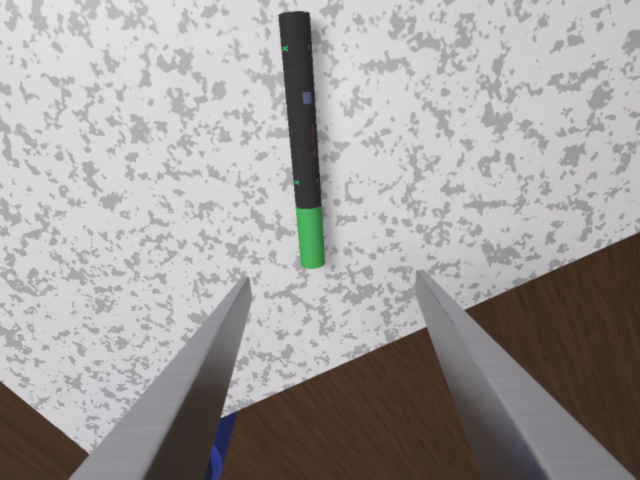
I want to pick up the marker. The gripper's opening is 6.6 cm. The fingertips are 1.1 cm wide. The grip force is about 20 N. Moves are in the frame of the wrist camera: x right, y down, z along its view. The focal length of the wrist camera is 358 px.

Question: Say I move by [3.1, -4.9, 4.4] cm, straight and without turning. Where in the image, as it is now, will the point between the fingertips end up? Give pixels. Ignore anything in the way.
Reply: [388, 181]

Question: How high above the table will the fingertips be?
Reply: 3.3 cm

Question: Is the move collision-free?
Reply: Yes.

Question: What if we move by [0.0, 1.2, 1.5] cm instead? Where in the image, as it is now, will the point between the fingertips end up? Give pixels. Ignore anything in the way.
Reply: [331, 307]

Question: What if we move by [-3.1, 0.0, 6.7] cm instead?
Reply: [276, 270]

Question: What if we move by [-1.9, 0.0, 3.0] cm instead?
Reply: [290, 276]

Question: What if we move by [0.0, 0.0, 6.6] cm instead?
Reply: [328, 270]

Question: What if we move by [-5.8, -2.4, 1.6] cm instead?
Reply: [201, 225]

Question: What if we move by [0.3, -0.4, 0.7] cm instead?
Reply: [340, 272]

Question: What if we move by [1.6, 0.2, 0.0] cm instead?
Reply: [371, 288]
